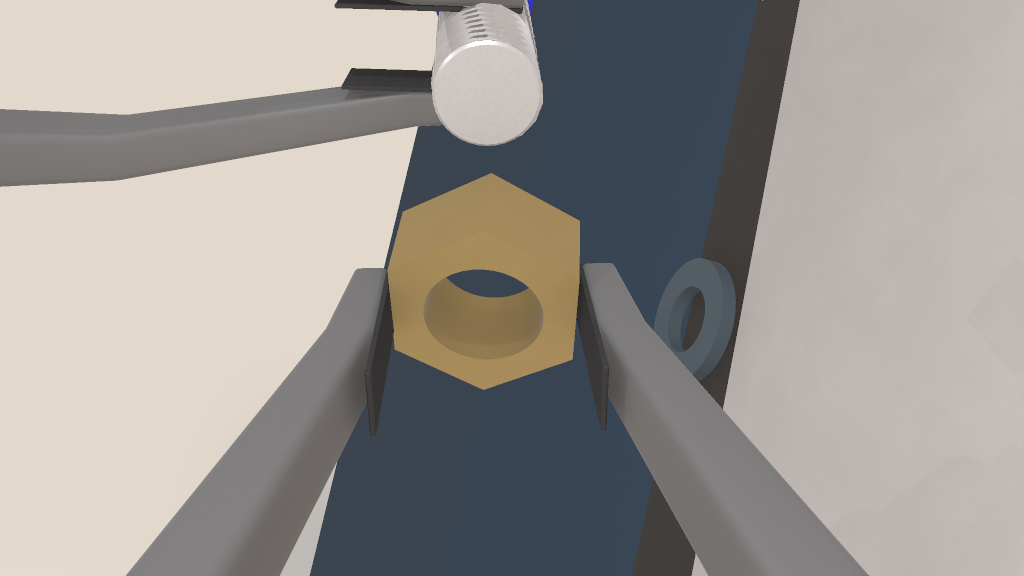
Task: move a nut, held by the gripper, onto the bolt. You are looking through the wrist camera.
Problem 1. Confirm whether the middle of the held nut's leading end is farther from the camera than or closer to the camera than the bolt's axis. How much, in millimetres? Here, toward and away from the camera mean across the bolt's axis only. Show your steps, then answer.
Leading end at (491, 255), bolt at (487, 96)
Gap along the axis ≈ 4.4 mm
Pushed straight on, it lands at (490, 243)
Its miss has a component of 147.6 px farther from the camera
Scale that way ≈ 4.99 px/mm
Offset = 147.6 / 4.99 = 29.6 mm
Final answer: Farther, 29.6 mm

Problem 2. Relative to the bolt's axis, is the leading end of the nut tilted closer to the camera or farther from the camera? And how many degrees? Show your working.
If it were straight, the nut would be seen about 31° from end-on
It's seen about 39° from end-on
Its rear end leans 39 - 31 = 8° farther from the camera, so its leading end points closer to the camera
Final answer: Closer, 8 degrees

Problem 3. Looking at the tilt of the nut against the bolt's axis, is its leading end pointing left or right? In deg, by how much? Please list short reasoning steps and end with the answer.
Leading end at (491, 255)
10 mm back along its center line: (486, 290)
If it were straight, that would be at (492, 284)
The difference has a component of 5.6 px left
At about 5.61 px/mm, that's 5.6 / 5.61 = 1.0 mm
Its rear end leans asin(1.0 / 10) = 6° that way, so its leading end points right
Final answer: Right, 6 degrees
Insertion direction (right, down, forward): [-0.04, -0.54, 0.84]
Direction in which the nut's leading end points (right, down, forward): [0.06, -0.65, 0.76]
